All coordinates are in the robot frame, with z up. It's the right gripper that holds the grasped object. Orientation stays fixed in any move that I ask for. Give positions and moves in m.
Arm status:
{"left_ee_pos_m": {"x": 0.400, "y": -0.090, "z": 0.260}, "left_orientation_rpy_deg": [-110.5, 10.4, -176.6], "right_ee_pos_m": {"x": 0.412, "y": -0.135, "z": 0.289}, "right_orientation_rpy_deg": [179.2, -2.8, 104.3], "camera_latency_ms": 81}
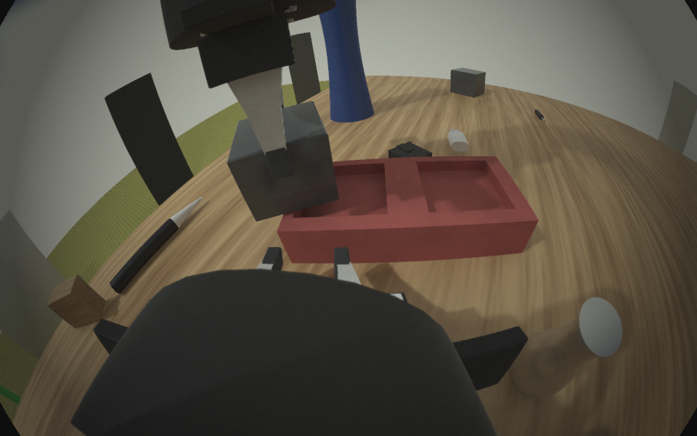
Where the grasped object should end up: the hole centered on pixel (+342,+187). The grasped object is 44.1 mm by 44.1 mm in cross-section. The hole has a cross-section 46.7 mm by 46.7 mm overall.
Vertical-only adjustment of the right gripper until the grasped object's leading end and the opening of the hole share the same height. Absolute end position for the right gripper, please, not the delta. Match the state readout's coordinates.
{"x": 0.412, "y": -0.135, "z": 0.286}
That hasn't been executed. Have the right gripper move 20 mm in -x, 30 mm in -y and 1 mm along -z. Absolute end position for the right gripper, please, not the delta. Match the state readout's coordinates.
{"x": 0.392, "y": -0.165, "z": 0.288}
